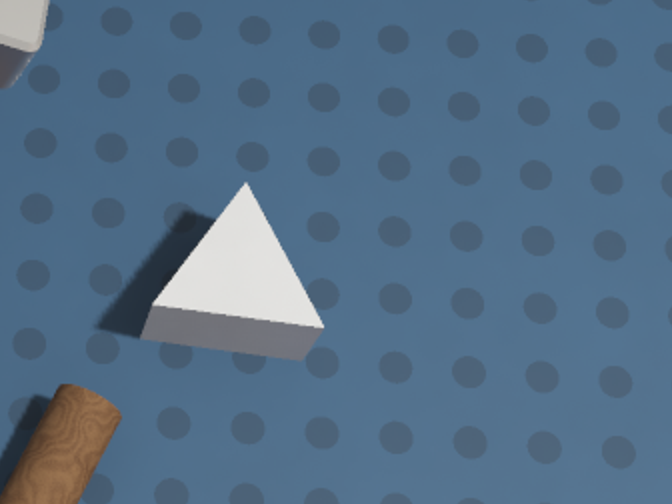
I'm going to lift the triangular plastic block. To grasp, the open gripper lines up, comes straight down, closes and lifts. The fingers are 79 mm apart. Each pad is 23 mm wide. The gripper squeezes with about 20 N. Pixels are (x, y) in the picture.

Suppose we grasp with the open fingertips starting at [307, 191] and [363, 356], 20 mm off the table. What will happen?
The fingers miss it, and close on air.
